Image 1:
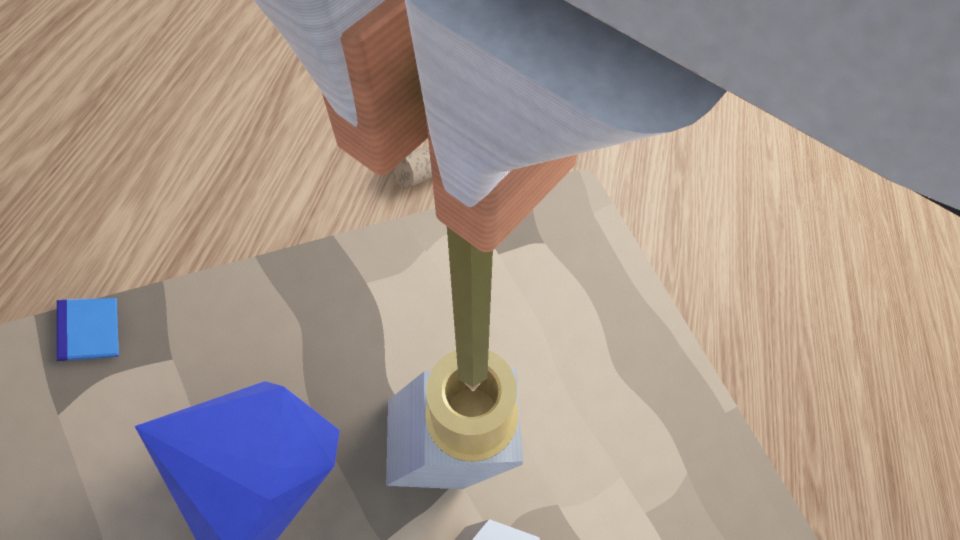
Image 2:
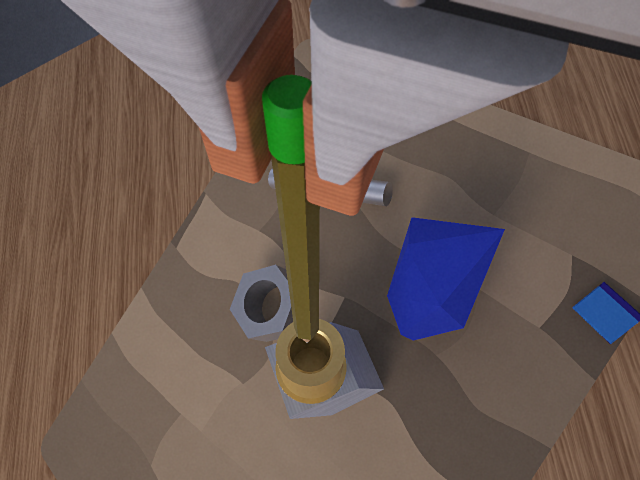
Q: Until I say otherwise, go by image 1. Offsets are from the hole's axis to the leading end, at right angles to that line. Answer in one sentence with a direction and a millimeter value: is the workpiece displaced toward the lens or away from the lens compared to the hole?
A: It is displaced 2.2 mm toward the lens.
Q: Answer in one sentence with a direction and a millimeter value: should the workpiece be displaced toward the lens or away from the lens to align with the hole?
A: It should be displaced 2.2 mm away from the lens.
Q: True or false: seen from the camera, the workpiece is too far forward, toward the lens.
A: True
